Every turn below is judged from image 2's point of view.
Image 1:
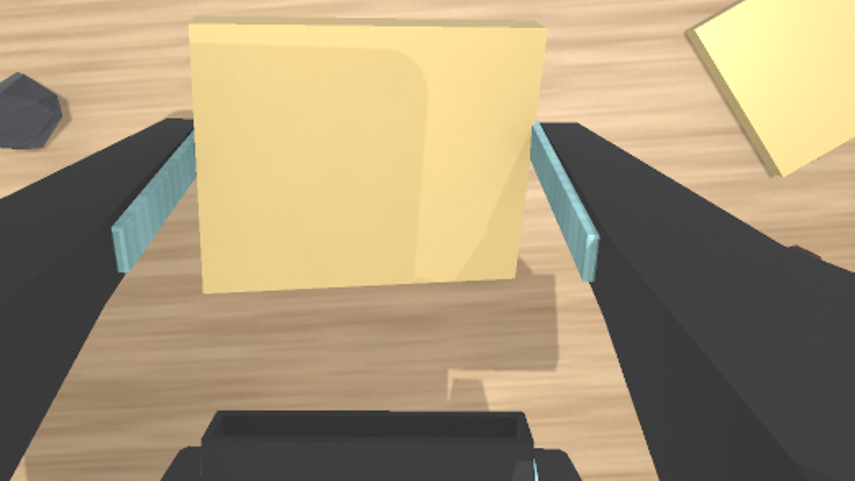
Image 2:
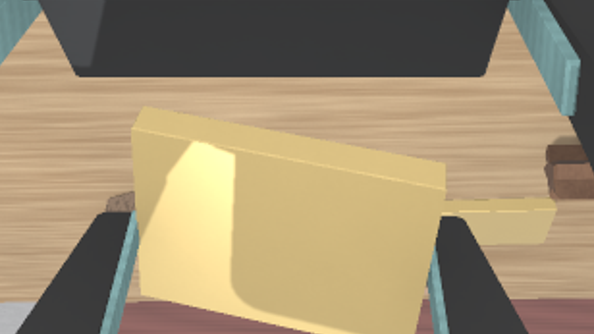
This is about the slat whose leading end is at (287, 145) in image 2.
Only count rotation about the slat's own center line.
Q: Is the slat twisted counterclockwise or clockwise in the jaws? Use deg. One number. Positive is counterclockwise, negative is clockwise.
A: -10

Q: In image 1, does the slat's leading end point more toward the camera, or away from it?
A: away

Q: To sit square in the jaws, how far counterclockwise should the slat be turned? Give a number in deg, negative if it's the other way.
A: 10
